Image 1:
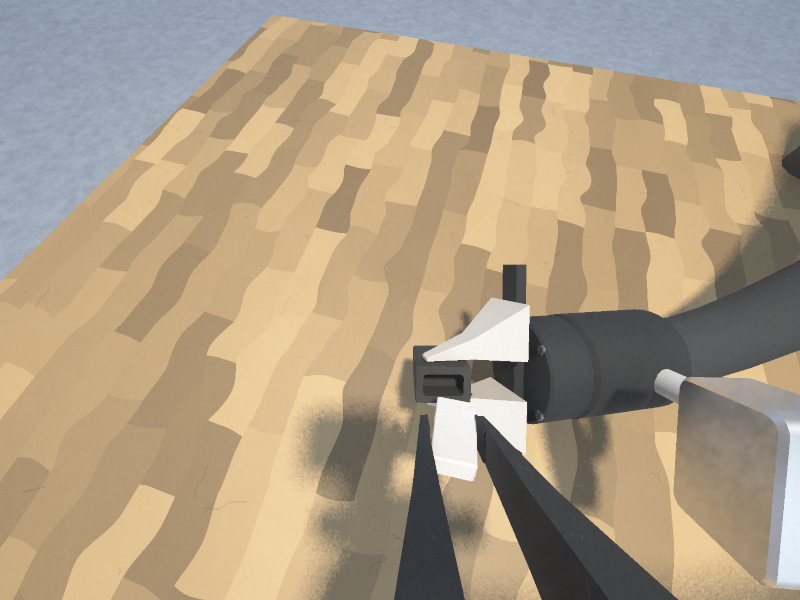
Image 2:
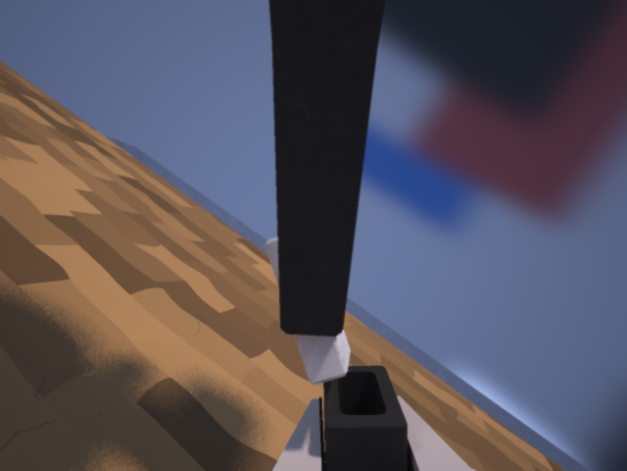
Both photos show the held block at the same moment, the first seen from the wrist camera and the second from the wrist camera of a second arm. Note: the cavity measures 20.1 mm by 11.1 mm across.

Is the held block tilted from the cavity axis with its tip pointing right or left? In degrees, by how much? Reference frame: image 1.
15.9° right
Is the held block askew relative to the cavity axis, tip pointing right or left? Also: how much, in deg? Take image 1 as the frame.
15.9° right
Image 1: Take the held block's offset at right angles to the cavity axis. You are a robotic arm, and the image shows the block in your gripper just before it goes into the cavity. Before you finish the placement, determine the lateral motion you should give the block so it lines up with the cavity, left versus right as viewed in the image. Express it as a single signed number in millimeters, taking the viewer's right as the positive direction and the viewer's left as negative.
-2.2 mm
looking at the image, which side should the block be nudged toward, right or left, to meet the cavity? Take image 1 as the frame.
left
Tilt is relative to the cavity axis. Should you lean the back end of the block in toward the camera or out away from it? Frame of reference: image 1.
toward
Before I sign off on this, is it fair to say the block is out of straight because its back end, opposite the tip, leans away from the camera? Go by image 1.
Yes
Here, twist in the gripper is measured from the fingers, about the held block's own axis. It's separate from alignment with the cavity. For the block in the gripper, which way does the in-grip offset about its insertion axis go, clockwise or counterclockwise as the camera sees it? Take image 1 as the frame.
clockwise
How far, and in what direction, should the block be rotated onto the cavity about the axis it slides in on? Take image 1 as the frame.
5.9 degrees counterclockwise
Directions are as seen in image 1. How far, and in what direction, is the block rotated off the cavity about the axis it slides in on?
5.9 degrees clockwise
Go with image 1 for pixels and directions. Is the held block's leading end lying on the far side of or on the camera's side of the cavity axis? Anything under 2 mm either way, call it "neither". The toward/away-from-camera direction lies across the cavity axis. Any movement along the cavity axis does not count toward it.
far side
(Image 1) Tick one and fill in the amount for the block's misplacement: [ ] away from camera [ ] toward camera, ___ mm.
Away from camera, 8.1 mm
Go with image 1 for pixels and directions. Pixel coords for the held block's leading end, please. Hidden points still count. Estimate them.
(455, 406)
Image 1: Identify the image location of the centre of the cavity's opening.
(443, 385)
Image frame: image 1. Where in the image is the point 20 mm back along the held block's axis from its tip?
(453, 439)
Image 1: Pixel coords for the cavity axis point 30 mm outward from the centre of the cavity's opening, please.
(452, 412)
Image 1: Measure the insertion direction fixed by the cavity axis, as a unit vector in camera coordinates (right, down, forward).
[0.01, -0.11, 0.99]
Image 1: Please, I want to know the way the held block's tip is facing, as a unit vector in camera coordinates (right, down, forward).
[0.20, -0.40, 0.90]
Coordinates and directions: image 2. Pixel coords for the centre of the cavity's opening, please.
(359, 390)
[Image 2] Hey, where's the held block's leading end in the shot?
(333, 368)
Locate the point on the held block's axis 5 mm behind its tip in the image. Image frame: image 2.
(326, 348)
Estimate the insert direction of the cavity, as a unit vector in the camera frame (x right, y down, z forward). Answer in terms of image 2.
[0.03, 0.99, 0.10]
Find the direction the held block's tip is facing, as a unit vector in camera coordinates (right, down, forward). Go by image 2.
[0.32, 0.94, -0.09]
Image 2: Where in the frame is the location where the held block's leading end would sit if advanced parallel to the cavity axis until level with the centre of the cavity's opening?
(333, 401)
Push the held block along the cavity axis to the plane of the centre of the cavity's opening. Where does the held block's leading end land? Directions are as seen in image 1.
(452, 398)
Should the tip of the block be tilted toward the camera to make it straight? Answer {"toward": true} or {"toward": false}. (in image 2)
{"toward": false}
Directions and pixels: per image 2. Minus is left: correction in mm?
6.5 mm
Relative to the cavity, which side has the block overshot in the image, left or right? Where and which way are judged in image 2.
Left
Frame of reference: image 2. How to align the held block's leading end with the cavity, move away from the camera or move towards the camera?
away
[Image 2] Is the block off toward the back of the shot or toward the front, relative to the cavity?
Toward the front
